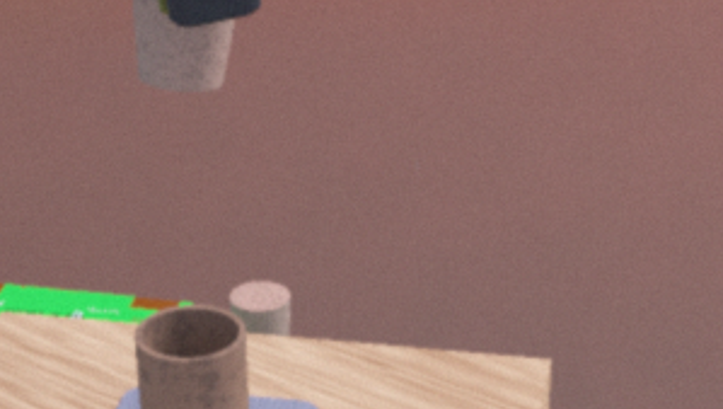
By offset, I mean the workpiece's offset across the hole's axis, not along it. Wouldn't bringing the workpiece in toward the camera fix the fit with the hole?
No
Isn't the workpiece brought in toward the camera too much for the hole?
Yes
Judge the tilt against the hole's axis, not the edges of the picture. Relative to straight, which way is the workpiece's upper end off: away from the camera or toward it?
Its upper end is off away from the camera.
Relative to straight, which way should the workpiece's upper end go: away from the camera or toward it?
Its upper end should go toward the camera.
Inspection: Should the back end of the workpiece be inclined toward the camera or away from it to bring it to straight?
The back end should be inclined 8° toward the camera.
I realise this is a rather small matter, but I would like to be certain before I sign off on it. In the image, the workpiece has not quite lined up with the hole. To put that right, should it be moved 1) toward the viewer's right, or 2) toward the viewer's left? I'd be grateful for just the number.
2
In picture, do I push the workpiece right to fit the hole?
No
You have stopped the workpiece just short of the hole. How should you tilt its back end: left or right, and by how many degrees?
Left, 6°
